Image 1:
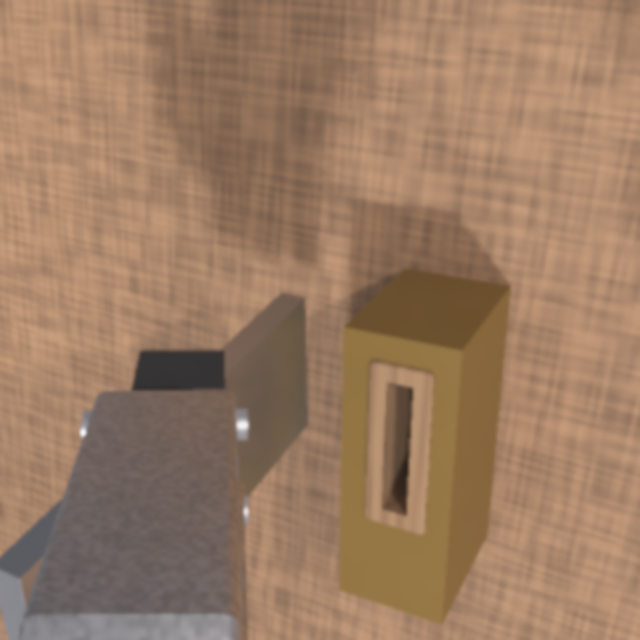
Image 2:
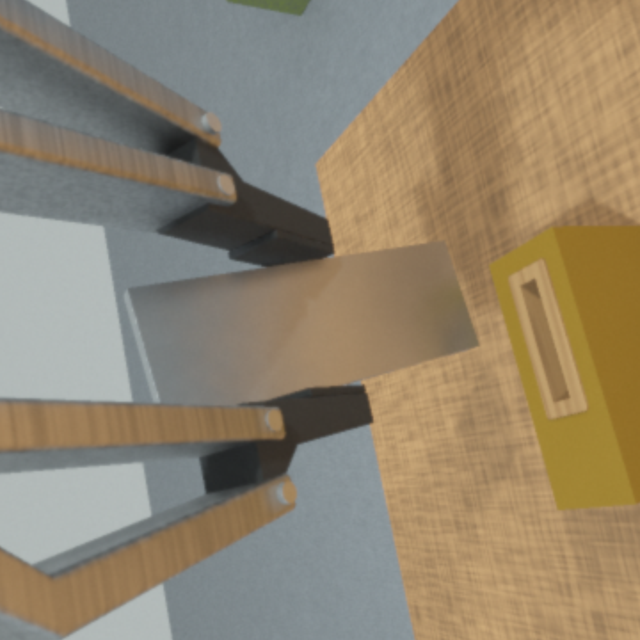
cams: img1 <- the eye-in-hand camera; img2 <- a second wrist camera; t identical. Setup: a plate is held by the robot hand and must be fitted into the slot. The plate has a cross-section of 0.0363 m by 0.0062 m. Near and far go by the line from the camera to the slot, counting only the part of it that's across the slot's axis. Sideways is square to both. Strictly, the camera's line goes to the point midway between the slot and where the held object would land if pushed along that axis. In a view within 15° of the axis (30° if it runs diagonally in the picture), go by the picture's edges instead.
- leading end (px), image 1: (295, 360)
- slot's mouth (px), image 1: (396, 450)
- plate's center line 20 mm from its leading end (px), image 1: (255, 403)
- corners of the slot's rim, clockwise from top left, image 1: (386, 381), (413, 387), (406, 516), (381, 509)
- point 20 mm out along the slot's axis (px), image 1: (365, 493)
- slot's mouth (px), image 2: (544, 340)
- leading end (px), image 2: (457, 295)
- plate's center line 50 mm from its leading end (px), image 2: (323, 324)
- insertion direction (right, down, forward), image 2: [0.84, -0.12, 0.54]
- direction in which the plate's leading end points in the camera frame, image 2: [0.82, -0.22, 0.53]
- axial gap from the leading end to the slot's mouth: 8 mm
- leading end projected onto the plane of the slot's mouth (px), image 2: (475, 293)
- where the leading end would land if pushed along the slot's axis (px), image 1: (309, 347)
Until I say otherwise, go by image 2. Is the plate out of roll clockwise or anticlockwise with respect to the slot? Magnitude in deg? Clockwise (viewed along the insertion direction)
clockwise, 2°
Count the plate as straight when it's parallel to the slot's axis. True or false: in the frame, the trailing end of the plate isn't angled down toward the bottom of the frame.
False
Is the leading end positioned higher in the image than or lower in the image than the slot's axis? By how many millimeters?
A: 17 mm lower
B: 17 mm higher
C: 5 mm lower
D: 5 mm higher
B
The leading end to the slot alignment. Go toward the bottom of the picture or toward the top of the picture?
down
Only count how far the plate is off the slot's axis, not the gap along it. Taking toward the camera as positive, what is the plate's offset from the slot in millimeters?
-29 mm
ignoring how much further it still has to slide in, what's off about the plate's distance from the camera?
it's too far
